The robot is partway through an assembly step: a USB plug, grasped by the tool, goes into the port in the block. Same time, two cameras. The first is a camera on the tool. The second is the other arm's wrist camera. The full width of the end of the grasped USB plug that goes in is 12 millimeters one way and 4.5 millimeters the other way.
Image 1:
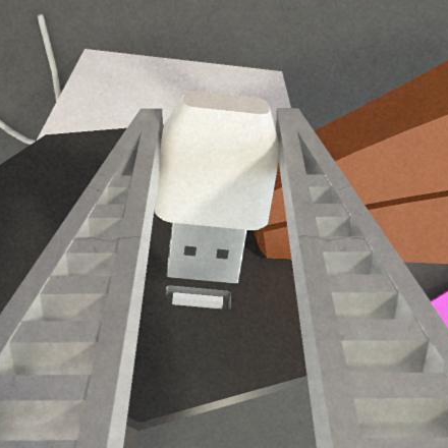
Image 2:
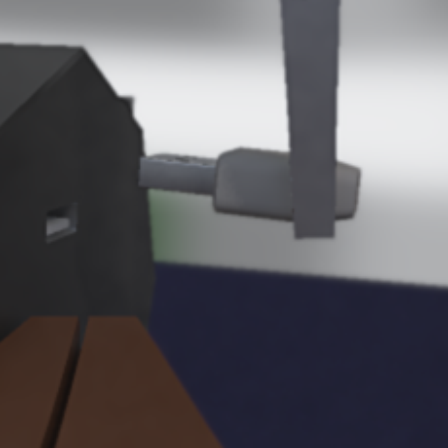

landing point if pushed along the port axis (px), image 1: (193, 334)
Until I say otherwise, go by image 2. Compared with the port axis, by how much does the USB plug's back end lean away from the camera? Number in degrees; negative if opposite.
0
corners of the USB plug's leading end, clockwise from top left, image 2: (139, 157), (161, 152), (158, 180), (136, 187)
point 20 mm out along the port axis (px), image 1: (211, 209)
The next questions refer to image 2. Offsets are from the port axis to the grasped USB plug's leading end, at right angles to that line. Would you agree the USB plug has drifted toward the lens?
Yes
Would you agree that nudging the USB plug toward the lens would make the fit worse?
Yes
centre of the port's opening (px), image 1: (198, 297)
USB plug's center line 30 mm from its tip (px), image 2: (347, 191)
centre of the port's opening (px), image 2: (62, 221)
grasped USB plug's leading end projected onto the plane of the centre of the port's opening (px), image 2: (65, 163)
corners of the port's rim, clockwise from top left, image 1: (166, 285), (230, 291), (231, 309), (165, 303)
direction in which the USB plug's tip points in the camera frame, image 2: [-0.96, -0.11, 0.25]
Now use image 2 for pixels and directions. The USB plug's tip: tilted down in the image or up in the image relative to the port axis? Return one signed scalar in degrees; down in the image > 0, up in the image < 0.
-2
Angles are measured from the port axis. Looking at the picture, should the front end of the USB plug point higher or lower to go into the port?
lower
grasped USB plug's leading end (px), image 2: (149, 169)
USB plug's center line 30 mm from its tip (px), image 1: (225, 110)
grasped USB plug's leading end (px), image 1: (202, 272)
